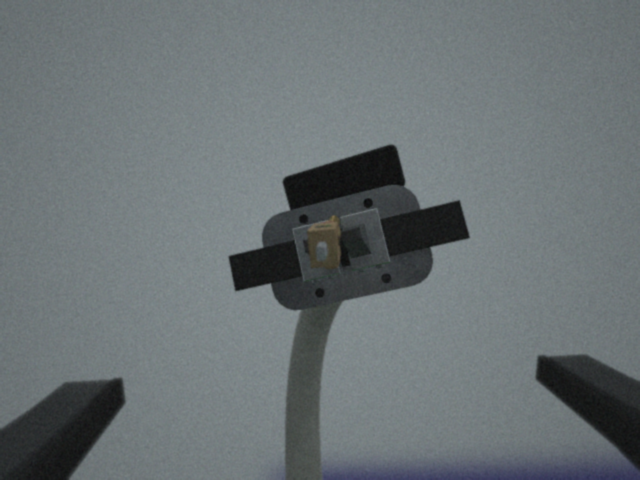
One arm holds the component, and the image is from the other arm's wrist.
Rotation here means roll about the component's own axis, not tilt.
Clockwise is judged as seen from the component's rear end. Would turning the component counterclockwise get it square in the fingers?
no
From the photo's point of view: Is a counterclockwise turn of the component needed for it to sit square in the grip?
yes
